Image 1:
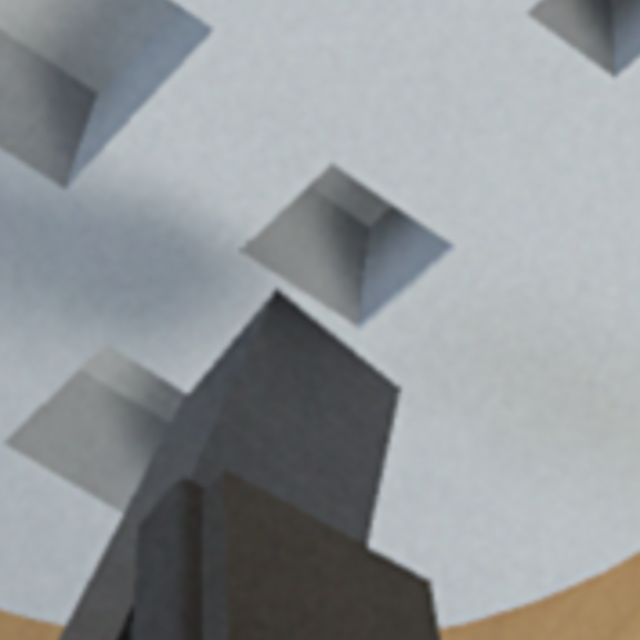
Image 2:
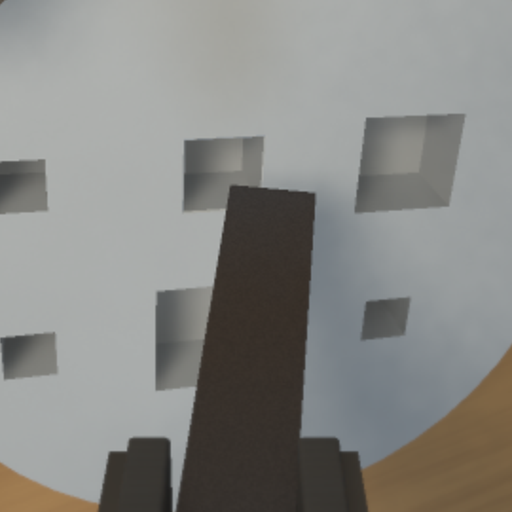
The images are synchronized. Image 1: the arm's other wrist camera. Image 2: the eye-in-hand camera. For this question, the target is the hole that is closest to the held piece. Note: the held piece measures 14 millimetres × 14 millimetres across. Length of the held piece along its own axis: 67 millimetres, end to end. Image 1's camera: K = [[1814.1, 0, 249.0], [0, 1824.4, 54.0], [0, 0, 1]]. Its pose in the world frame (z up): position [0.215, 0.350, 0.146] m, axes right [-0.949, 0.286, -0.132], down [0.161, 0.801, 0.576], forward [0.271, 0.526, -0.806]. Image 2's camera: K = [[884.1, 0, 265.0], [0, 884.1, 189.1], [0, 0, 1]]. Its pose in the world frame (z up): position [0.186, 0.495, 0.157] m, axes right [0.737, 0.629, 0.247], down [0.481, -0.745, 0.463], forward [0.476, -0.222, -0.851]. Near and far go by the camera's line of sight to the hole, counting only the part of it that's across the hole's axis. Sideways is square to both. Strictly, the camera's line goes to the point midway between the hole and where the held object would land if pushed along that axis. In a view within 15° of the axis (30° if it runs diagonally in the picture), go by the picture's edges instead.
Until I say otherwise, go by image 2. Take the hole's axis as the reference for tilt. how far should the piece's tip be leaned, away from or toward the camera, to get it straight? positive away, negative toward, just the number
+7.2°
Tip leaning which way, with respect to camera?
Toward the camera.
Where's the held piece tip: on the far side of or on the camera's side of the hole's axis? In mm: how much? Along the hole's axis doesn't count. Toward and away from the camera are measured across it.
far side, 2.6 mm
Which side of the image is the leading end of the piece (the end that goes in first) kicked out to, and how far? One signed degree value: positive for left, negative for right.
-23.1°
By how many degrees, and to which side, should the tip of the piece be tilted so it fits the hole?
23.1° to the left
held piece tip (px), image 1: (290,394)
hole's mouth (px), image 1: (344,250)
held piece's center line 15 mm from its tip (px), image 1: (264,464)
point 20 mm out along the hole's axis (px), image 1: (323,406)
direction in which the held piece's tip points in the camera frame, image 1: [0.16, -0.19, 0.97]
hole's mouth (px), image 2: (223,175)
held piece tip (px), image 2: (270,218)
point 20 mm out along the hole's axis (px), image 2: (249,230)
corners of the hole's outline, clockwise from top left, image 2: (185,140), (264,137), (259,207), (183,212)
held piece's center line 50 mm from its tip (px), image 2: (239,497)
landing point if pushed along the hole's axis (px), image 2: (249,176)
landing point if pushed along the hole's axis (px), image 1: (309,274)
